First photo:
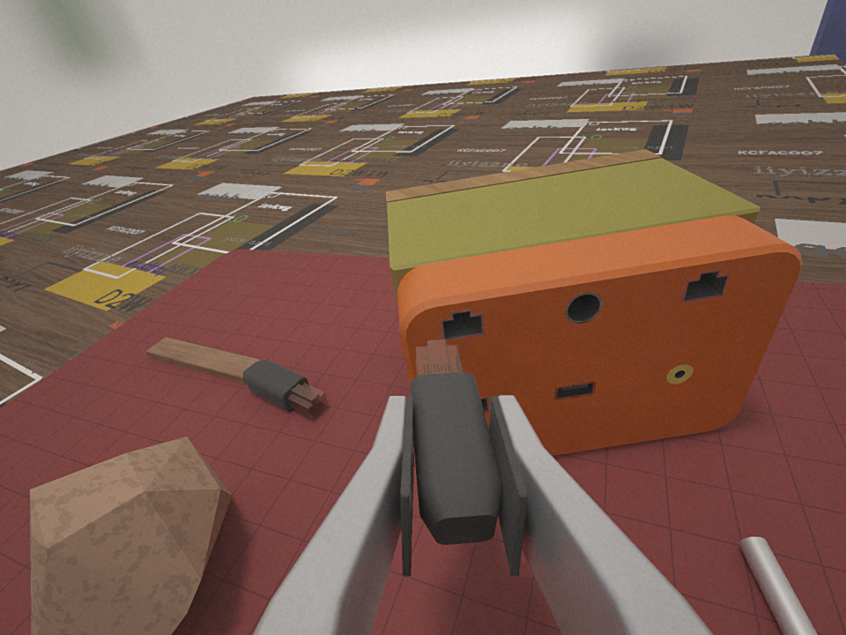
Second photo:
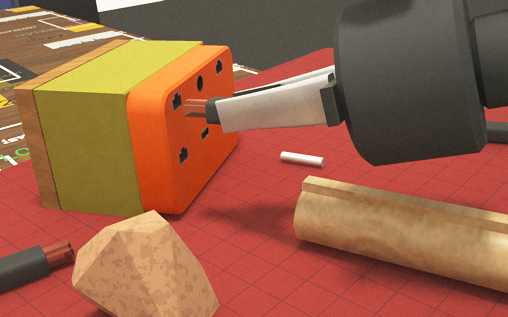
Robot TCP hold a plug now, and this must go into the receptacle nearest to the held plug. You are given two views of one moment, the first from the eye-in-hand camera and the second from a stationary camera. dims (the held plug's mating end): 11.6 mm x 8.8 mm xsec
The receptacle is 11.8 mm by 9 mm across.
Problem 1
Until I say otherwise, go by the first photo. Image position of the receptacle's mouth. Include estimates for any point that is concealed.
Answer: (462,327)
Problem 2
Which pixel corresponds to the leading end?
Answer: (435,354)
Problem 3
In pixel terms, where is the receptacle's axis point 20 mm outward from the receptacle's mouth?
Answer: (474,371)
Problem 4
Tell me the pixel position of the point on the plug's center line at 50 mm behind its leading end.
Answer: (464,522)
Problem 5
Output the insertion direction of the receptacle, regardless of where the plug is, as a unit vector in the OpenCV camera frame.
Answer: [-0.08, -0.57, 0.81]
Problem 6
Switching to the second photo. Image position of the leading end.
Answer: (186,108)
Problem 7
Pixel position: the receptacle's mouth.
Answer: (177,102)
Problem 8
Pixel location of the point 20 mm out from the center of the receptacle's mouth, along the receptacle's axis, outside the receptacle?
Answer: (207,104)
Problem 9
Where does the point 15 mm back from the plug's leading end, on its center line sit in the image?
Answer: (210,110)
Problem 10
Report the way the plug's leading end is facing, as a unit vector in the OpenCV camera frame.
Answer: [-0.96, -0.07, 0.29]
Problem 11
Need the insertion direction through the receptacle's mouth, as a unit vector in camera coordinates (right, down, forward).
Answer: [-0.96, -0.07, 0.29]
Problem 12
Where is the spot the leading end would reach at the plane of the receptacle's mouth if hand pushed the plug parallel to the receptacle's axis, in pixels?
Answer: (170,108)
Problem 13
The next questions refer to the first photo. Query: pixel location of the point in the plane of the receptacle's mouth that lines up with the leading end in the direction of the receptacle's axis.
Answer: (432,332)
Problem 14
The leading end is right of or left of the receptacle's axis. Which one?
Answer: left
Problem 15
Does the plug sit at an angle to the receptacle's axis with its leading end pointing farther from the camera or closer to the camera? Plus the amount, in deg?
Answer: 0°
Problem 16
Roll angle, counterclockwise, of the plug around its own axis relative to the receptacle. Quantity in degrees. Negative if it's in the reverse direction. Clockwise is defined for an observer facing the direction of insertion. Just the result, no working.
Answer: -8
